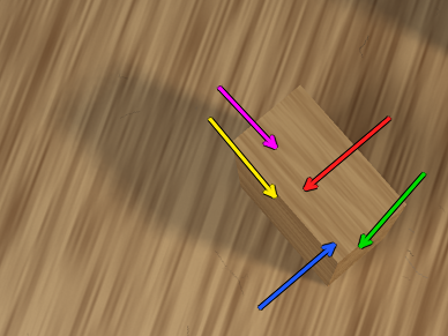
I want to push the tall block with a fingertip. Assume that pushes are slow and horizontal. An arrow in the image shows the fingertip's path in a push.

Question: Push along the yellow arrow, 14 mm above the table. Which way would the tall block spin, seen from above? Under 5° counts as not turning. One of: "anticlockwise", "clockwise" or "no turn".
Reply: anticlockwise
